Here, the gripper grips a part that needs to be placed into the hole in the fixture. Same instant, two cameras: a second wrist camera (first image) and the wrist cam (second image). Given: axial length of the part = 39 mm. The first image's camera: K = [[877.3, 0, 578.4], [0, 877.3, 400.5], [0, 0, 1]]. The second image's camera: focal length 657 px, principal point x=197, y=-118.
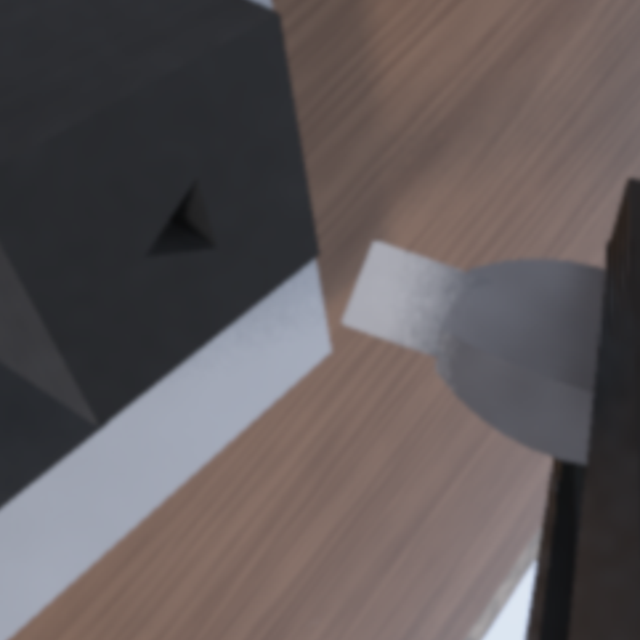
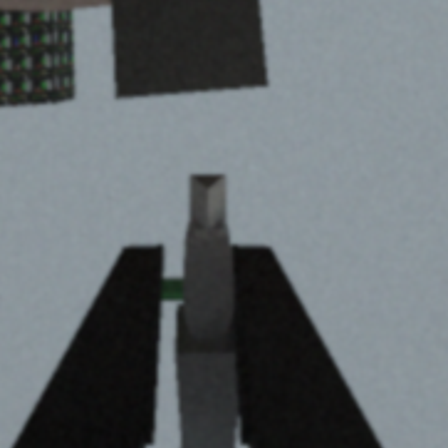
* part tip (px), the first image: x=362, y=288
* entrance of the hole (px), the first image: x=187, y=228
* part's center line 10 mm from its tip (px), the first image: x=524, y=344
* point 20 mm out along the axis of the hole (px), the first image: x=451, y=378
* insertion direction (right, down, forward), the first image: [-0.85, -0.47, 0.25]
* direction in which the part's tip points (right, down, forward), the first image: [-0.94, -0.33, 0.02]
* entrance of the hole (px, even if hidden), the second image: x=193, y=87
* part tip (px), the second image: x=208, y=179
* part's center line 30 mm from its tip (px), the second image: x=207, y=390
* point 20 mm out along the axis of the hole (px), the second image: x=204, y=244
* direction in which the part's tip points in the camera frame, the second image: [0.00, -1.00, -0.03]
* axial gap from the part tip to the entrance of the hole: 12.4 mm
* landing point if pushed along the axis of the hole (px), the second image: x=200, y=86
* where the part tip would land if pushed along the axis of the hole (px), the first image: x=204, y=200
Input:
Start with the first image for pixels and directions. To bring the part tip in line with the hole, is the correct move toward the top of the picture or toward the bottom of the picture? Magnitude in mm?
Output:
down, 2.0 mm
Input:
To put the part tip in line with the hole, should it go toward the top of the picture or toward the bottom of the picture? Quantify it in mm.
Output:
down, 2.0 mm
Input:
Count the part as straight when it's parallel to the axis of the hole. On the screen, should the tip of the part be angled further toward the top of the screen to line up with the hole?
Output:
Yes
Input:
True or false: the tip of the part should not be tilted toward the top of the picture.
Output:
False
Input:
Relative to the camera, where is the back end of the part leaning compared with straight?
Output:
Away from the camera
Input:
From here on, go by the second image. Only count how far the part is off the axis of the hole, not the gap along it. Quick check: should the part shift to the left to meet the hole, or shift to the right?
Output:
It should shift to the left.
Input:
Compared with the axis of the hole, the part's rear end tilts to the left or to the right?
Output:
left
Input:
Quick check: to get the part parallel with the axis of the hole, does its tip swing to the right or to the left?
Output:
left
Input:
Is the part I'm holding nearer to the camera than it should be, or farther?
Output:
It's farther than it should be.
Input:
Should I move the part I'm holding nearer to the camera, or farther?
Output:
I should move it nearer.
